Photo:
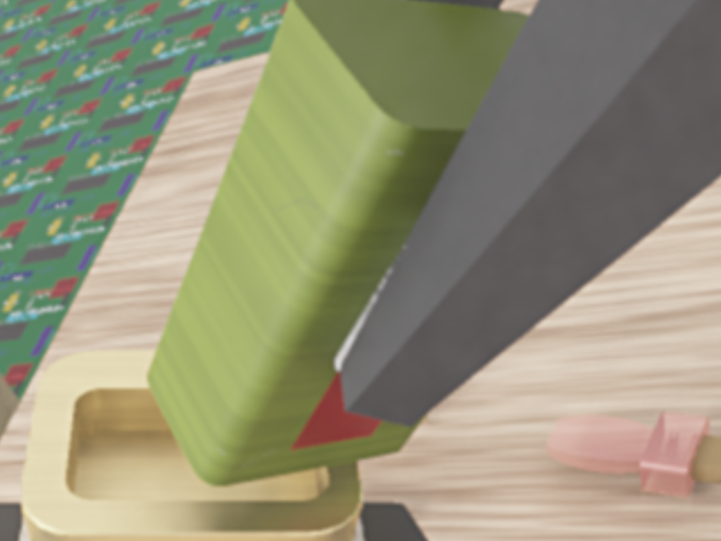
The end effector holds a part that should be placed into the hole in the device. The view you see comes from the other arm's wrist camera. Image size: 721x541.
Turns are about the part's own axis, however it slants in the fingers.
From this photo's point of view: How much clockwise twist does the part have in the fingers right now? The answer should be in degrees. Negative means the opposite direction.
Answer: -26.0
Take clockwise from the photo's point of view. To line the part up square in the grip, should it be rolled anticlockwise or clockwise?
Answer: clockwise
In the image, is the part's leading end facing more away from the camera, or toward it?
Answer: away
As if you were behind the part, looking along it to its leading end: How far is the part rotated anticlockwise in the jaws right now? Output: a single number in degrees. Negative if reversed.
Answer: 26.0
